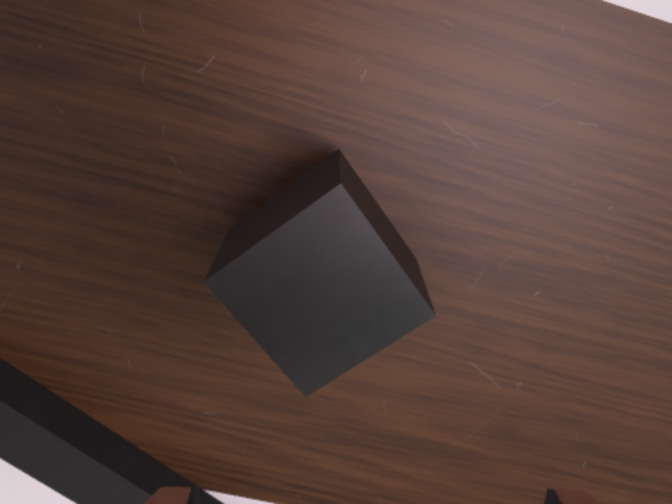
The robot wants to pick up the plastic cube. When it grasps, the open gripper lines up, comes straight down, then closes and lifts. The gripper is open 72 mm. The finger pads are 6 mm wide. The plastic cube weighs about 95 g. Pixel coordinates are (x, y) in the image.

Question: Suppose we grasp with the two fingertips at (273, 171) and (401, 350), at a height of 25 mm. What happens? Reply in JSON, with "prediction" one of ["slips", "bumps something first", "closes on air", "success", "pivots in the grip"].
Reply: {"prediction": "success"}
